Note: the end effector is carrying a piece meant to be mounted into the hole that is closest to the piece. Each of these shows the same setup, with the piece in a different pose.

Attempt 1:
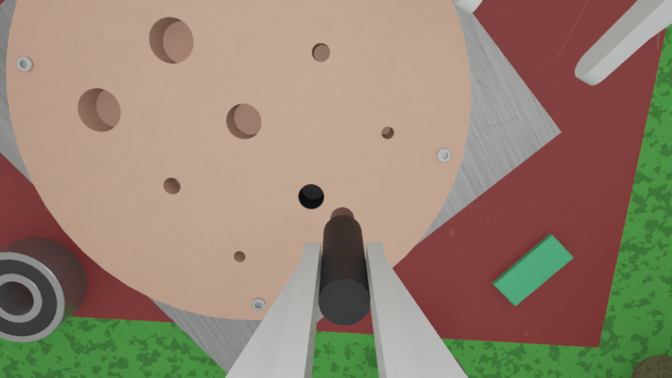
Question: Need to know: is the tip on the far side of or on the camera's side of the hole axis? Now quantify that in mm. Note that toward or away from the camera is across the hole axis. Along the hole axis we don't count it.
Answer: Far side, 1 mm
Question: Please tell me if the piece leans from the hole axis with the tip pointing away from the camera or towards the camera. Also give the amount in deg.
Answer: Towards, 3°
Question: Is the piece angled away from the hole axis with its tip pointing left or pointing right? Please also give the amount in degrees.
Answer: Left, 1°
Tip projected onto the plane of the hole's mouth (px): (342, 203)

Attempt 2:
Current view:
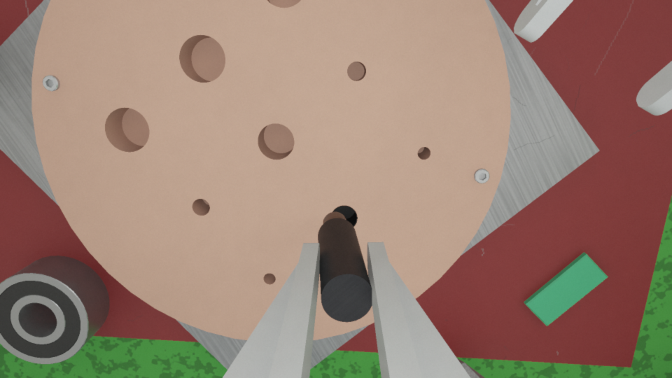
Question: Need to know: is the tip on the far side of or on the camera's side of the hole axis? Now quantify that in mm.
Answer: Camera's side, 3 mm
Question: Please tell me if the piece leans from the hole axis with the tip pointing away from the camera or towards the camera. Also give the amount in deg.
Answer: 0°
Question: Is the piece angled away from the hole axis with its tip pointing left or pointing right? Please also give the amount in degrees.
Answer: Left, 4°
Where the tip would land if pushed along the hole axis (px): (335, 212)

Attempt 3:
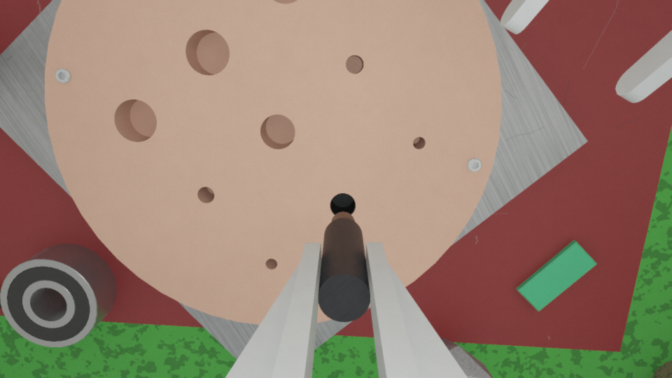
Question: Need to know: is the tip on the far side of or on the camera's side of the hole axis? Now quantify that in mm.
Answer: 0 mm
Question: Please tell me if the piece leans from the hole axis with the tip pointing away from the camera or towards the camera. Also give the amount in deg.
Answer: 0°
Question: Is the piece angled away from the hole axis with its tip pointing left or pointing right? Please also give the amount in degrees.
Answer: 0°
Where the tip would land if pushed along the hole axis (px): (342, 205)

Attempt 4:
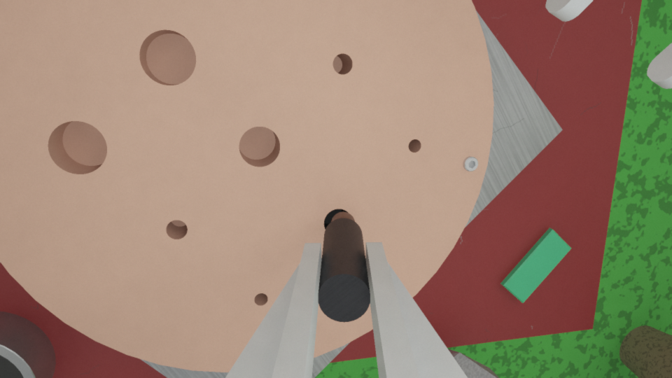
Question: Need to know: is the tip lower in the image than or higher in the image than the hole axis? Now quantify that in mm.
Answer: 0 mm
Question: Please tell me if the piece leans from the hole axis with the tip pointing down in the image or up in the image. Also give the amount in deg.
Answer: 0°
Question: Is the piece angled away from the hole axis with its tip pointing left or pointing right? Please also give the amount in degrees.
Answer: Right, 14°
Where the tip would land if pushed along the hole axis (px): (342, 221)

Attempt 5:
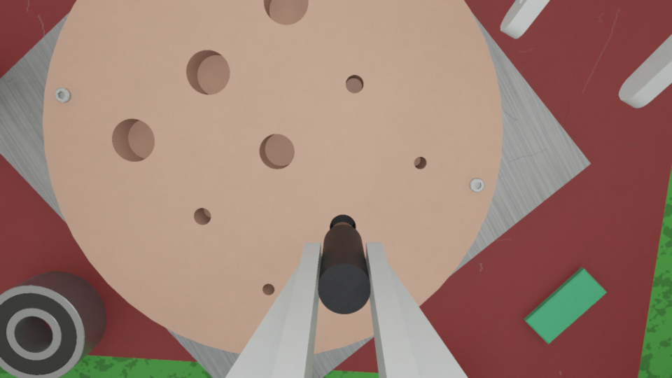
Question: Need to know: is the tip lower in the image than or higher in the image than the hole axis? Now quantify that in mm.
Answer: Higher, 1 mm
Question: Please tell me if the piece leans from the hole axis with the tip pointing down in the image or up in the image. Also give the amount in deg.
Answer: 0°
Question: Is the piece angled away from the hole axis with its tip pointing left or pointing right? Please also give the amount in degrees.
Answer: 0°
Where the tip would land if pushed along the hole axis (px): (342, 224)

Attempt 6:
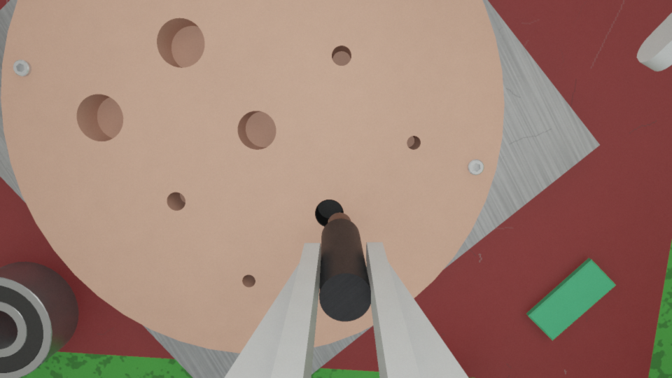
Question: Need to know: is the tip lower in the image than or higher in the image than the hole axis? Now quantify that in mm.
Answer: Lower, 4 mm
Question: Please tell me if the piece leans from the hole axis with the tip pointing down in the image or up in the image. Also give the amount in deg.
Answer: Up, 5°
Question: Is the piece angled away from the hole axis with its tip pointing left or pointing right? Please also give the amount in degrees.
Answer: Left, 2°
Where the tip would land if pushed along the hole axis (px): (339, 222)
